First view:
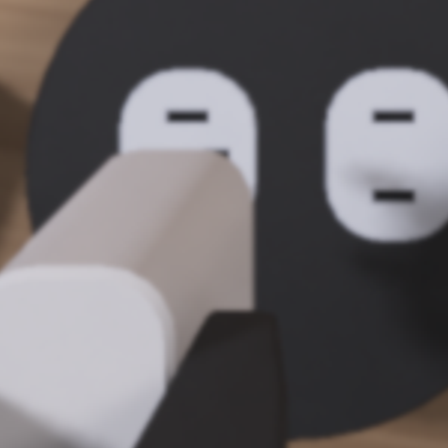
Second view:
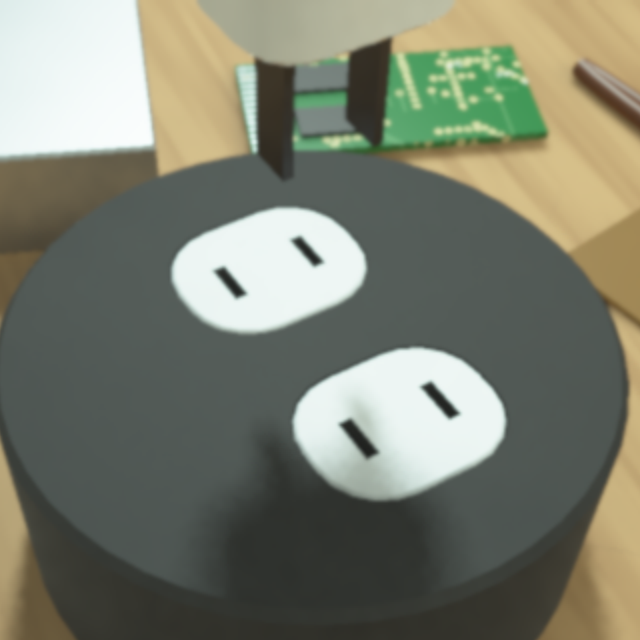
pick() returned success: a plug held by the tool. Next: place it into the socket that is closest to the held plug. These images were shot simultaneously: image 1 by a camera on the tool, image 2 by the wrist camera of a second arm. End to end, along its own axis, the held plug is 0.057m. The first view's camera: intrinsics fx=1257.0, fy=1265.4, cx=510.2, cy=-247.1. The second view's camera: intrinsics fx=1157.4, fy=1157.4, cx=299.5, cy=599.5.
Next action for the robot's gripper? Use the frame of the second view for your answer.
Move the plug 6.3 mm left and 6.8 mm away from the camera. Then slide it straight in.
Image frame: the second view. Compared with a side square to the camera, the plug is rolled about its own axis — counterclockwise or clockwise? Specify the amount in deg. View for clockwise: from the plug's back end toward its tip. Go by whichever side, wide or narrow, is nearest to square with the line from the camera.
counterclockwise, 33 degrees
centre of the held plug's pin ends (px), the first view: (208,199)
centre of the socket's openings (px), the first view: (187,156)
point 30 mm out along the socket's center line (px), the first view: (131,227)
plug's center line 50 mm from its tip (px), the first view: (89,374)
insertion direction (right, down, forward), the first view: [0.00, 0.00, 1.00]
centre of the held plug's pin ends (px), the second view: (319,150)
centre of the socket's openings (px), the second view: (269,266)
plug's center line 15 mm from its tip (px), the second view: (324,32)
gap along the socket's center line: 24.2 mm
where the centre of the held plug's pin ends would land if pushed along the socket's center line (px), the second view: (313,301)
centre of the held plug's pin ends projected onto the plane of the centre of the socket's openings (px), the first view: (245,145)
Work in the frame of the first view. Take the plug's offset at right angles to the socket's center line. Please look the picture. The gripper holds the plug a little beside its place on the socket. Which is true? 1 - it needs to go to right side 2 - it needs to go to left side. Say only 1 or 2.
2
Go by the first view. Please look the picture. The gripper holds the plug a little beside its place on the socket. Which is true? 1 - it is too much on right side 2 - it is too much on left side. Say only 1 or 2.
1
